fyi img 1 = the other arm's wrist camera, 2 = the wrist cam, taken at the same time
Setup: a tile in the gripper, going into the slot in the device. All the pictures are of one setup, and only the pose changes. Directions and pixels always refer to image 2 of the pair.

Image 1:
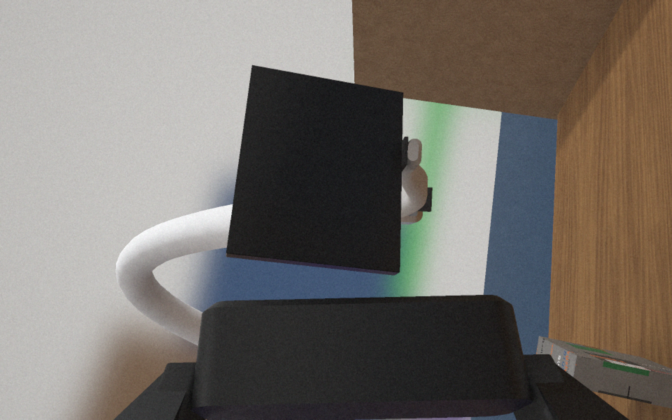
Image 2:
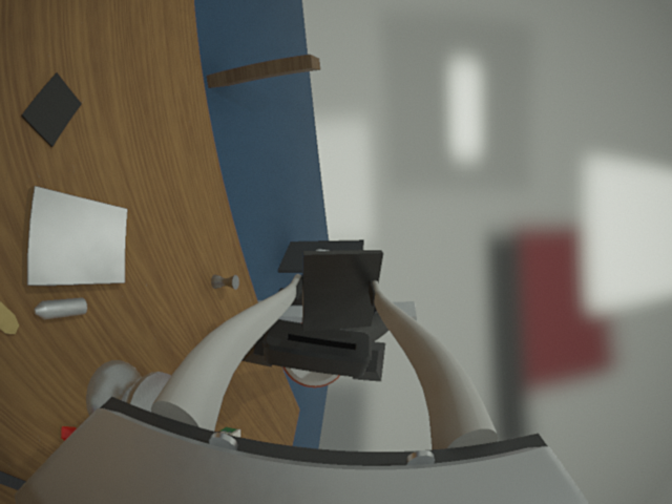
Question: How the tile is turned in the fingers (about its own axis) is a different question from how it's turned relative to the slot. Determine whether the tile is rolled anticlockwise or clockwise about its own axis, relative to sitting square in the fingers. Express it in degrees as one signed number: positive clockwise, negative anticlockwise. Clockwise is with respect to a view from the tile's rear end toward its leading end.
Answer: -13
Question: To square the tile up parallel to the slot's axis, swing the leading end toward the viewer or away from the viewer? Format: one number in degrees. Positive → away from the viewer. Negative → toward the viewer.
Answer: 10
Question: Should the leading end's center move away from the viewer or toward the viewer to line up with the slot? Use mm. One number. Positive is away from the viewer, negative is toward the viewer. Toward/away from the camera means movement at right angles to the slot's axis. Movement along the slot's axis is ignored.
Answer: -6
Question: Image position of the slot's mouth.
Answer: [321, 342]
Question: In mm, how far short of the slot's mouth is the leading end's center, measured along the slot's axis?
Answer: 12 mm

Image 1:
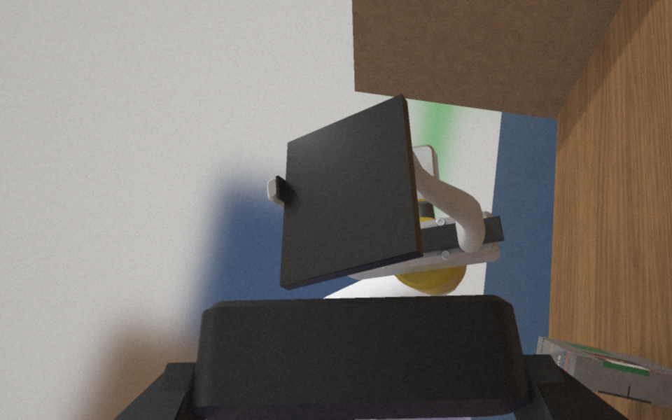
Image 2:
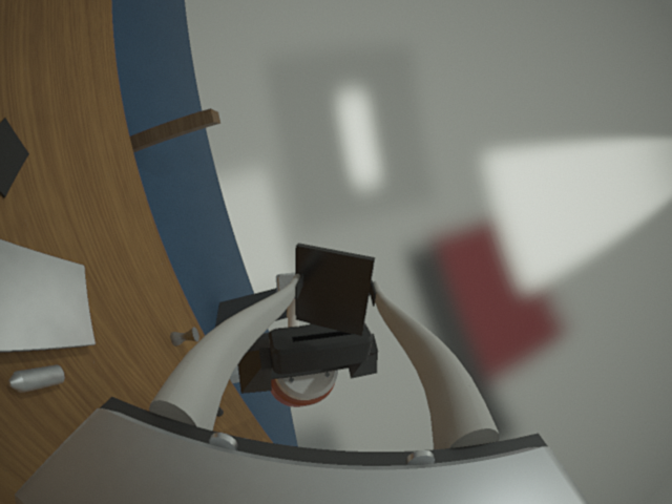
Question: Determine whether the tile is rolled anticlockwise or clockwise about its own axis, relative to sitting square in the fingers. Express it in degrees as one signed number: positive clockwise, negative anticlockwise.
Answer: 13
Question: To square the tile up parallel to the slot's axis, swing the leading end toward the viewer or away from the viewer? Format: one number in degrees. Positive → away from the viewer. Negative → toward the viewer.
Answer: 0
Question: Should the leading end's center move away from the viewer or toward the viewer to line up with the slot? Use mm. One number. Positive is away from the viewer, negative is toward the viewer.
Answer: 7
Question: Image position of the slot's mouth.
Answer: [325, 335]
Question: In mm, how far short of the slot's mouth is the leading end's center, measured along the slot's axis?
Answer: 15 mm

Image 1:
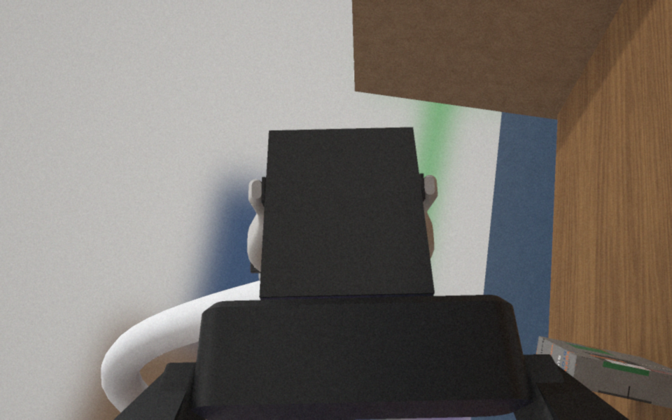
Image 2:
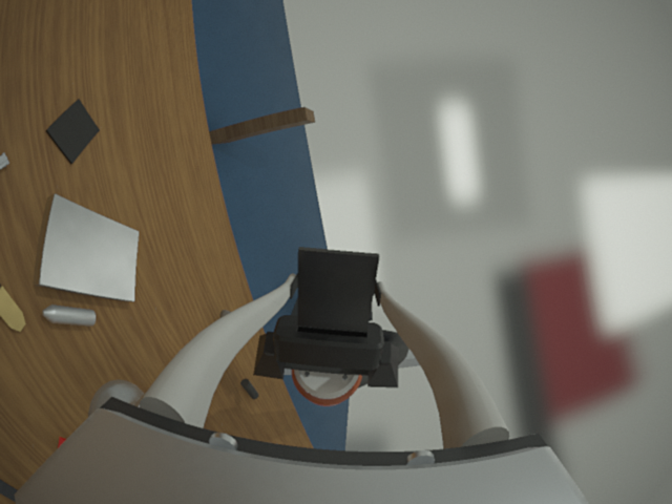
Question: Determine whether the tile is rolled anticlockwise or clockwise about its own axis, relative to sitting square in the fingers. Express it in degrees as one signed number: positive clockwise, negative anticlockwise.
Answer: 0
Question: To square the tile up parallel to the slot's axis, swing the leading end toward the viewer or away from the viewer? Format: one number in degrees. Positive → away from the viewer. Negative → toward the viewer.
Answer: 0
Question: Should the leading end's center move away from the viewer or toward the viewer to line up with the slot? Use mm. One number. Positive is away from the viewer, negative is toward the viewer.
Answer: 0
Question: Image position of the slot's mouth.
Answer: [332, 331]
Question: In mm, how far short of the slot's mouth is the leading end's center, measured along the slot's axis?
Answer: 5 mm
